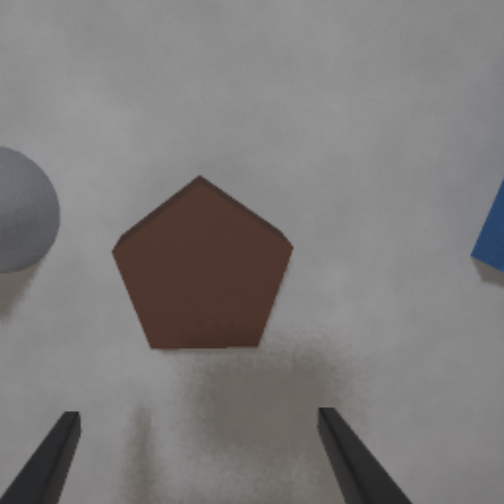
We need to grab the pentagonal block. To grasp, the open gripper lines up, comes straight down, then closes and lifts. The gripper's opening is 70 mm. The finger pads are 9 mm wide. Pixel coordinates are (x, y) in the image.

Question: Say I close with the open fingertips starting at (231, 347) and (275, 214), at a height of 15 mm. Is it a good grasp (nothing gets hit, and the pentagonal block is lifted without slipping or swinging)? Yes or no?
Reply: Yes
